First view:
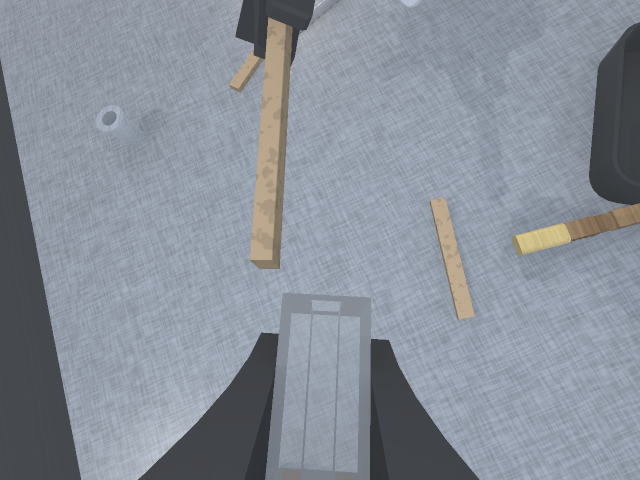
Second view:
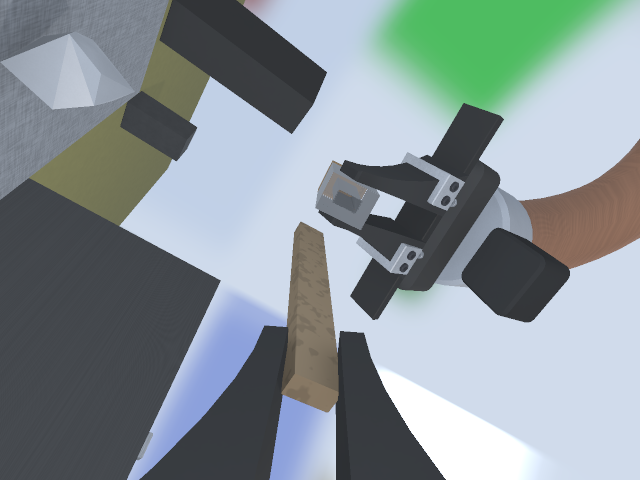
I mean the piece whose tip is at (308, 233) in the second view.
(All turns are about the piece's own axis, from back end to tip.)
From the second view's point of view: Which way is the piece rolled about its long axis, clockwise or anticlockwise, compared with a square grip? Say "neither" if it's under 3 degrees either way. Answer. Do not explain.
Clockwise

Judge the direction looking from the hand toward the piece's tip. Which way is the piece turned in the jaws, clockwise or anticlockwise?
Clockwise

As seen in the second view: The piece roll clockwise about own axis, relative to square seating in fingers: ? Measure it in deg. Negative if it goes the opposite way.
26

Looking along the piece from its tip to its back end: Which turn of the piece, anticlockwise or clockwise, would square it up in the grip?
Clockwise
